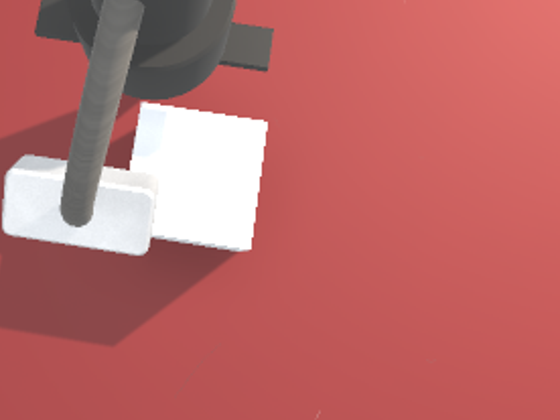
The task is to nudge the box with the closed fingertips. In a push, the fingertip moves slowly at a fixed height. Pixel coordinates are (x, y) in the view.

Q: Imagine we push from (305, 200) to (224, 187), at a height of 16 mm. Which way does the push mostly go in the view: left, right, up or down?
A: left

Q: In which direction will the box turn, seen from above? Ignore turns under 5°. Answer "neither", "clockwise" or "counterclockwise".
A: neither
